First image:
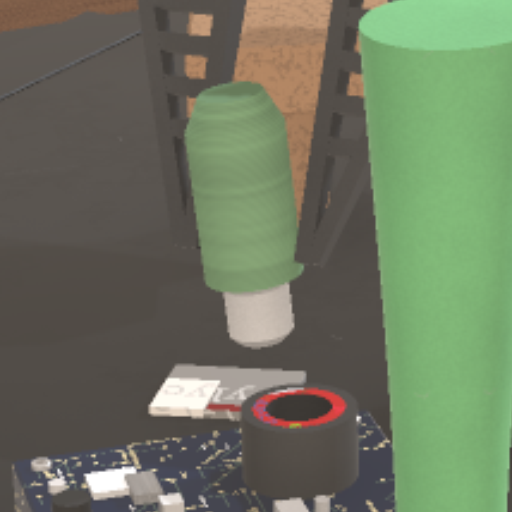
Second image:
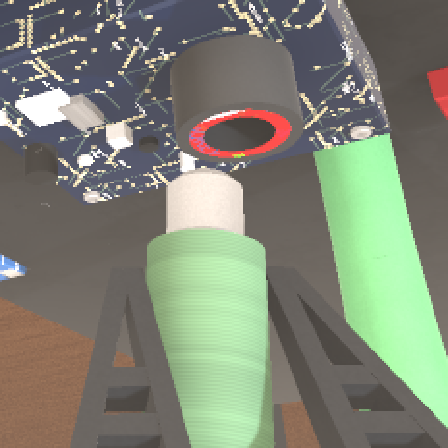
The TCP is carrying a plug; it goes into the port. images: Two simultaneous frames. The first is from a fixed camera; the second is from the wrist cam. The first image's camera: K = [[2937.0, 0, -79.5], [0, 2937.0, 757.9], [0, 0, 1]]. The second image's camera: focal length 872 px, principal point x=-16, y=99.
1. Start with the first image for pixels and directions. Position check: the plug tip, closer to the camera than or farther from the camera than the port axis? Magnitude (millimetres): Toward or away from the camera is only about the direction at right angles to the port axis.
7.4 mm farther
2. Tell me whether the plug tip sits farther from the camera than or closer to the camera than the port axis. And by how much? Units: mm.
7.4 mm farther
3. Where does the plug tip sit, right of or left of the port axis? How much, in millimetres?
6.9 mm left
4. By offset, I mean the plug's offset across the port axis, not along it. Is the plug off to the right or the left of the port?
It's off to the left.
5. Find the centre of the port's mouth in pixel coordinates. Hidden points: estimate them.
x=298, y=407
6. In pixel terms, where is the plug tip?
x=262, y=338
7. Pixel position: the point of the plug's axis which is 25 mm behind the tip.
x=247, y=222
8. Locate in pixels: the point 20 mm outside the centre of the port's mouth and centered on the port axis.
x=296, y=316
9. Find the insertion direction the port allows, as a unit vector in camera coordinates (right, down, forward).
[0.09, 0.85, 0.51]
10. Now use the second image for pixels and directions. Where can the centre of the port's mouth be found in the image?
x=239, y=134
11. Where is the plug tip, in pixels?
x=204, y=180
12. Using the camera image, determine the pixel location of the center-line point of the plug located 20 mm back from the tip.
x=205, y=285
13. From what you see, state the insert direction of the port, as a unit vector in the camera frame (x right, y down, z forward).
[0.03, -0.85, 0.52]
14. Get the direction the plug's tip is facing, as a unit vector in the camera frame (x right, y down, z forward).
[0.12, -0.84, 0.52]
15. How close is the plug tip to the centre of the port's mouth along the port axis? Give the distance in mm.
12.3 mm
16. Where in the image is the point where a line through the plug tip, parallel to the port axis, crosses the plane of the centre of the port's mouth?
x=197, y=121
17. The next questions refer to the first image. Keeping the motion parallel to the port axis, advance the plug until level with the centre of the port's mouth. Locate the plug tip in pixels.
x=264, y=394
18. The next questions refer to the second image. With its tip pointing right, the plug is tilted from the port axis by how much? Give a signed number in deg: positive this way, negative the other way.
5
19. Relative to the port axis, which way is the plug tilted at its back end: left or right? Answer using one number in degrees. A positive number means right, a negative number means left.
-5
